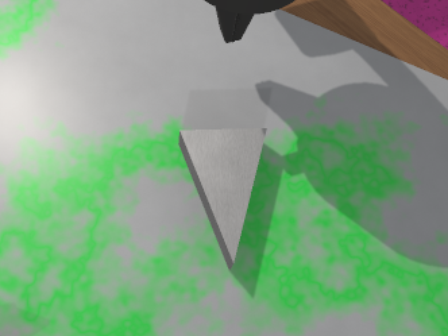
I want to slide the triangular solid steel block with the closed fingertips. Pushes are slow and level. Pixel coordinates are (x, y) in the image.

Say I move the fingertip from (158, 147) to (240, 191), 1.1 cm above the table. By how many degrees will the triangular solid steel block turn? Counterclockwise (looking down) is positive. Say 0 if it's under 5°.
0
